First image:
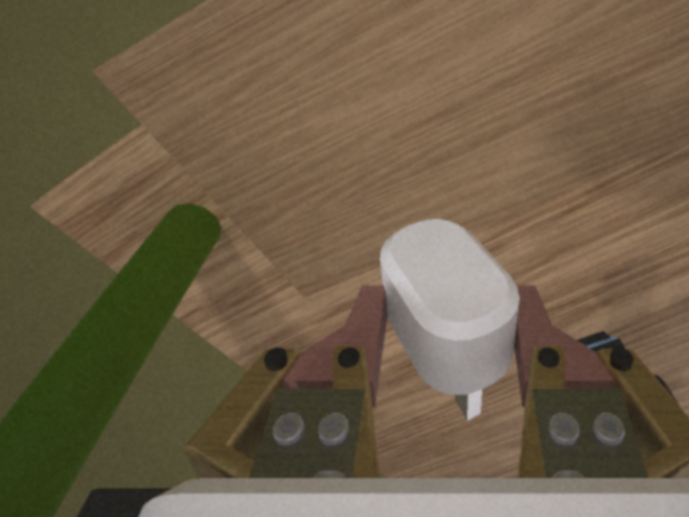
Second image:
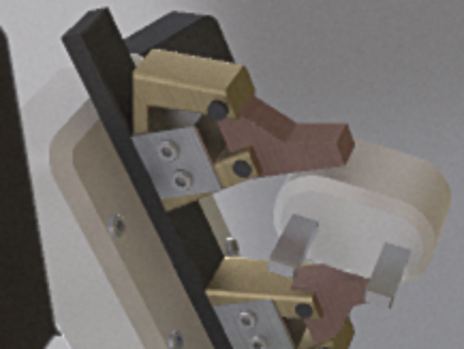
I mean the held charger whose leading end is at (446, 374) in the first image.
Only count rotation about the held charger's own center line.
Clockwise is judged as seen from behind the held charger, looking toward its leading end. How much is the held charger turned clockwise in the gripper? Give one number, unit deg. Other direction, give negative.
-30
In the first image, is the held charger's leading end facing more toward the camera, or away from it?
away
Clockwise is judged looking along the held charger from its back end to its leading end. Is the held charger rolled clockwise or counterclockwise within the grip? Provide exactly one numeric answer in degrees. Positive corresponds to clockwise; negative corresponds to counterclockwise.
-30
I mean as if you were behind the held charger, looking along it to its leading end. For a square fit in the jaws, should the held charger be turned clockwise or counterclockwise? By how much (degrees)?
clockwise, 30°
